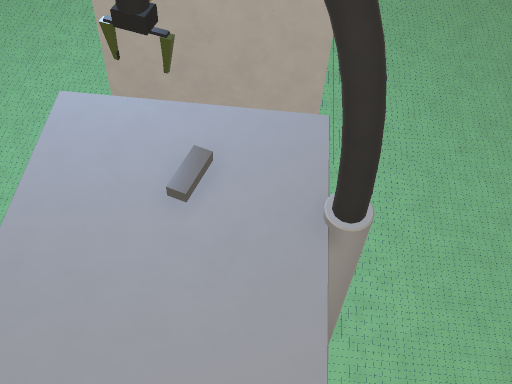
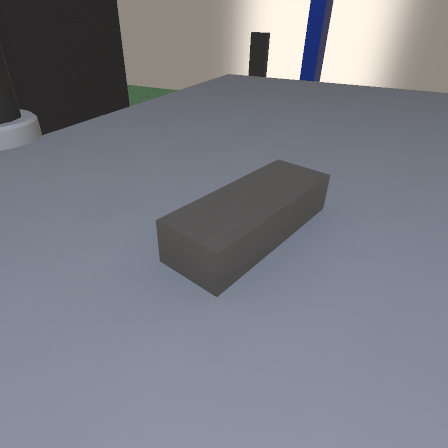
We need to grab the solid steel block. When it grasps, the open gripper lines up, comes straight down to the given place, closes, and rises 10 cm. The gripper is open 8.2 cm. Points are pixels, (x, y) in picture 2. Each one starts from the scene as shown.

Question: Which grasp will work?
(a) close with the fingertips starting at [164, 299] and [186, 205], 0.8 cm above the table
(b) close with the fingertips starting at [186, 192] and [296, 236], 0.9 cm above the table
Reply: (b)

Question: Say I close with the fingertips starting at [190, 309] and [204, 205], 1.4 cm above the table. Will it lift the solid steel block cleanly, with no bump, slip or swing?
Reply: No.

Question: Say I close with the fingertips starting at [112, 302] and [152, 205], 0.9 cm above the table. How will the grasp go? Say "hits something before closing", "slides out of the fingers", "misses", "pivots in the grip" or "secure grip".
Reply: misses
